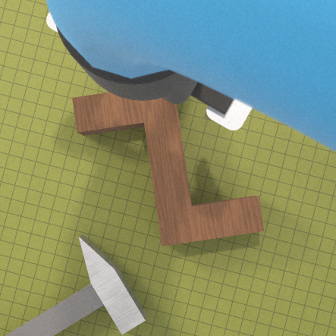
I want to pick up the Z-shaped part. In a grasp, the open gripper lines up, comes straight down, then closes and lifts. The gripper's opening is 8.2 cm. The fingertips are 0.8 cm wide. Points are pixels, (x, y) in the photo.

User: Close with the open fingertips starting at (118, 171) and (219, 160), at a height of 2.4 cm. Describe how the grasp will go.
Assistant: It's held firmly, and lifts cleanly.
